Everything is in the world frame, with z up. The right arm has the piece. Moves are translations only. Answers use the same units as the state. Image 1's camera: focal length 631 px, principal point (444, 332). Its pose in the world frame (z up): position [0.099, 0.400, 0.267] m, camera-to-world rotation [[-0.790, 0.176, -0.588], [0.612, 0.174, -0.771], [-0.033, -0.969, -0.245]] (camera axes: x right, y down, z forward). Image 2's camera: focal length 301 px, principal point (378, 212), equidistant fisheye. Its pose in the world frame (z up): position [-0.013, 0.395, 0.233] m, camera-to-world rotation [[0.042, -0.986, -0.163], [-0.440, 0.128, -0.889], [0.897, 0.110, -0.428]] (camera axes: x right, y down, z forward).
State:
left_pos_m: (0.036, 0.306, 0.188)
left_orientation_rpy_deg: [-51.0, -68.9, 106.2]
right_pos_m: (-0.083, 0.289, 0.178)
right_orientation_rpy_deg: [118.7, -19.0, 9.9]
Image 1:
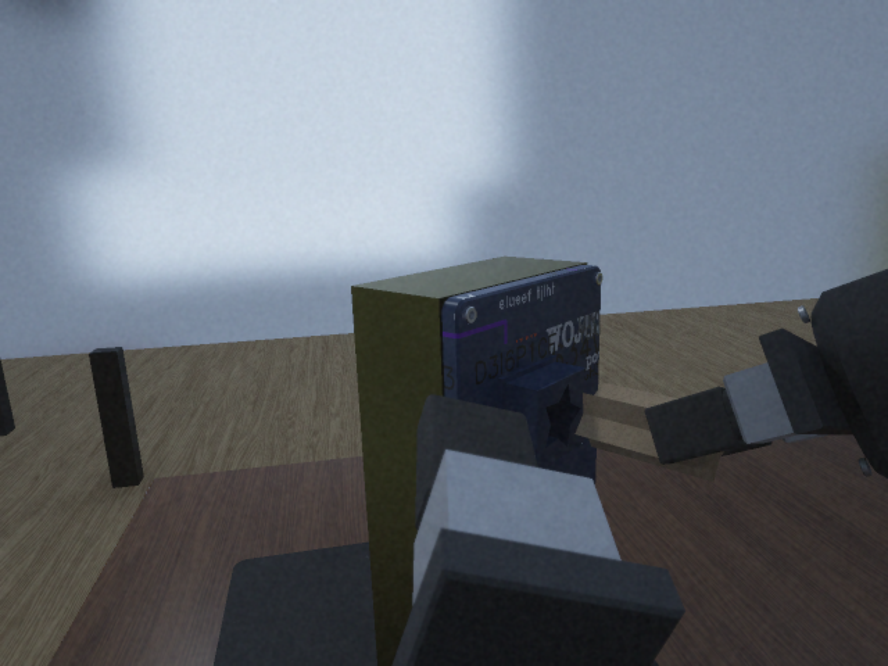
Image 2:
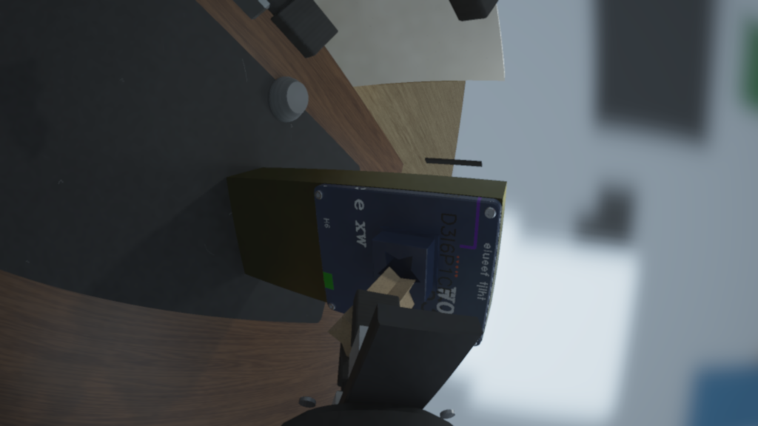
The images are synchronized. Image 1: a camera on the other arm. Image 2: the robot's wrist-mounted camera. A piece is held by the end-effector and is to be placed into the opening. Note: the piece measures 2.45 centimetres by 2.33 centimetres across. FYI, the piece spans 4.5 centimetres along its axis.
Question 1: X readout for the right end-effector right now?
-0.083 m

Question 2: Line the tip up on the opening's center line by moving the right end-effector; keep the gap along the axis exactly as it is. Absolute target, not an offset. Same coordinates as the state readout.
(-0.079, 0.290, 0.175)
